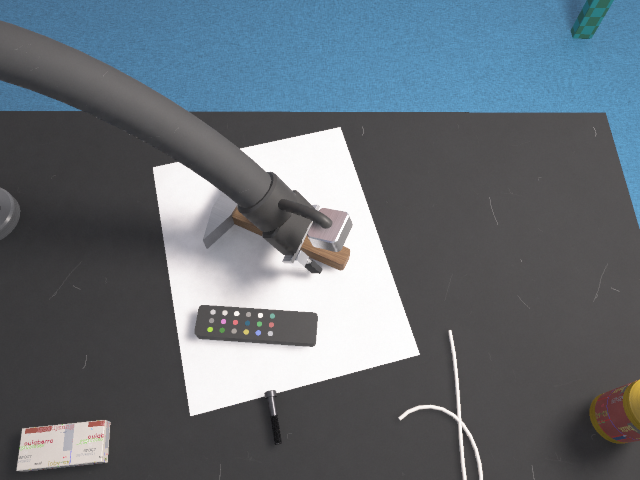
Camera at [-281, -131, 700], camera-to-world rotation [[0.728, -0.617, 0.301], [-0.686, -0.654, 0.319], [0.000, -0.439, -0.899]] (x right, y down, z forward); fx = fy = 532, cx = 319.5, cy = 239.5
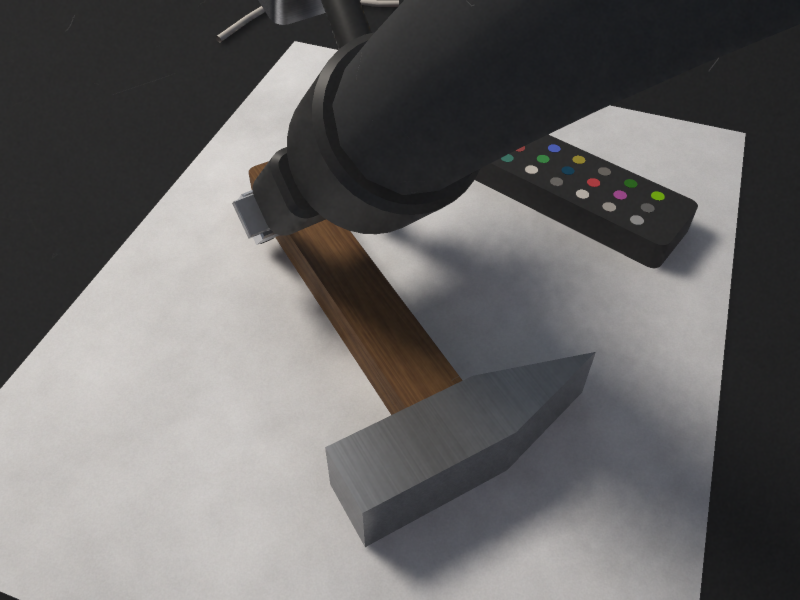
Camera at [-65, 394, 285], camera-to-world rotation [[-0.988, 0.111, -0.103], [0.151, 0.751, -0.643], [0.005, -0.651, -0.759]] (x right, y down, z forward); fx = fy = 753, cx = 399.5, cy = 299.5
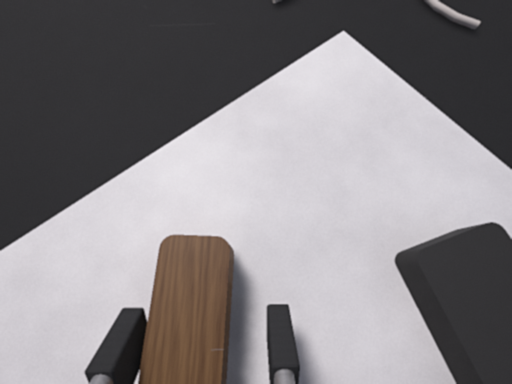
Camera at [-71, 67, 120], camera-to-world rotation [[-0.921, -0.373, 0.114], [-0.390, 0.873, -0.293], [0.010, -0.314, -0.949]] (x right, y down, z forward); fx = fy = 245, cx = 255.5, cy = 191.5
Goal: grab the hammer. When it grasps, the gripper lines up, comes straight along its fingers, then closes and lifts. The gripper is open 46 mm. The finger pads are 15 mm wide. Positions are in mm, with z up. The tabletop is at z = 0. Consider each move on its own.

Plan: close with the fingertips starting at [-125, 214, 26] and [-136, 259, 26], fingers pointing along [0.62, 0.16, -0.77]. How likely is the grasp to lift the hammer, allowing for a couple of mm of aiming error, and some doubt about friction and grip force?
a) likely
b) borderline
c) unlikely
b

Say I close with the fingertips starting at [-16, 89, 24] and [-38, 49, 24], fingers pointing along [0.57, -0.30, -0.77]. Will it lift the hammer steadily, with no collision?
No
